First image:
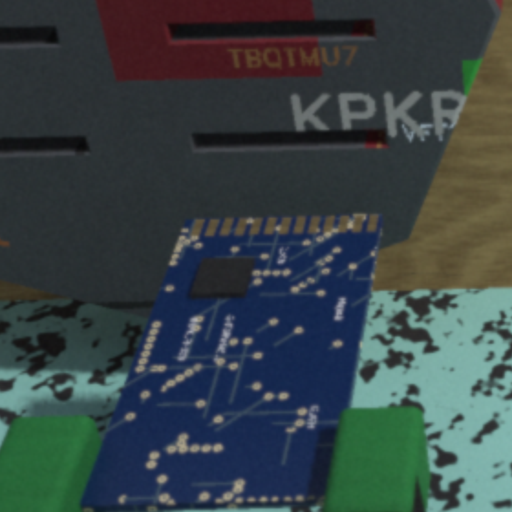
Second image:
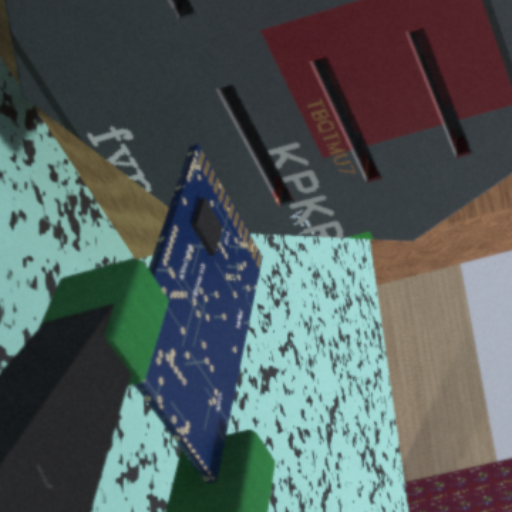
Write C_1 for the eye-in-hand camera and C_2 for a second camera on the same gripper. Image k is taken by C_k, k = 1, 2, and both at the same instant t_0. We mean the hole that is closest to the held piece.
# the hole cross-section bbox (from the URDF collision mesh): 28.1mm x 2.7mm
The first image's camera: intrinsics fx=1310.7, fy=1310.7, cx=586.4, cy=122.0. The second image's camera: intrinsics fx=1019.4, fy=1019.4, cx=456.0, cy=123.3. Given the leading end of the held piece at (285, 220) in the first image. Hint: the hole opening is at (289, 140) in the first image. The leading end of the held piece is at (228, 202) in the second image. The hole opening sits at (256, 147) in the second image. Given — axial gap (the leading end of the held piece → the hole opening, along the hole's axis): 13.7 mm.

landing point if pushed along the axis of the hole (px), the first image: (301, 162)
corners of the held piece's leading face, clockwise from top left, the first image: (186, 218), (382, 213), (383, 222), (188, 227)
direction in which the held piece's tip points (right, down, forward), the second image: [-0.02, -0.56, 0.83]
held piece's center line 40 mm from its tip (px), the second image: (183, 372)
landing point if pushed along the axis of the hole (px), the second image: (239, 158)

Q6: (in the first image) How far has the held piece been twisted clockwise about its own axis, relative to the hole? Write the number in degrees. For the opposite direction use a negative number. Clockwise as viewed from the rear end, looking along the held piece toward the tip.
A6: 0

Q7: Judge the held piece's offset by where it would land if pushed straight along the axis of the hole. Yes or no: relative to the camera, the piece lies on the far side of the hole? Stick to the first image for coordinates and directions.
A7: Yes

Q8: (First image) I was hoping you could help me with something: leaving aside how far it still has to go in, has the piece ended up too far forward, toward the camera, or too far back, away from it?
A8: back
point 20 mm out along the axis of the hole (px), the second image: (240, 214)

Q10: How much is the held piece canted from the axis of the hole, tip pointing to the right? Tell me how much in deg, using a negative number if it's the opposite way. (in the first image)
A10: 0

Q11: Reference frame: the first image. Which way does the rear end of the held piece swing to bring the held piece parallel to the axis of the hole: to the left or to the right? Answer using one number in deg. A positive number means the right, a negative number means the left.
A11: 0
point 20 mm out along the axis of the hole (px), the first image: (264, 225)
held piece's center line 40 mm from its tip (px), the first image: (225, 437)

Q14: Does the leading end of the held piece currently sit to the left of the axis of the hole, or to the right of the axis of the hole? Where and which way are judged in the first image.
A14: right

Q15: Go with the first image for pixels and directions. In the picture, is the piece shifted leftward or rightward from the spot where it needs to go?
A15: It's shifted rightward.

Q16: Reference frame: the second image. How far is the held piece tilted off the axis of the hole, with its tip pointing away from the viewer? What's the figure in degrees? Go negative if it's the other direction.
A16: 0

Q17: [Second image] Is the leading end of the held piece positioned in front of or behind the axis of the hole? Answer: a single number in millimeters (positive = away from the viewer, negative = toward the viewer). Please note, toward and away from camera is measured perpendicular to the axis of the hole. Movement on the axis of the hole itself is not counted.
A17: 3.3

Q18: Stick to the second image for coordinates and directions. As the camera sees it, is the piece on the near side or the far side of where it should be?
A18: the far side
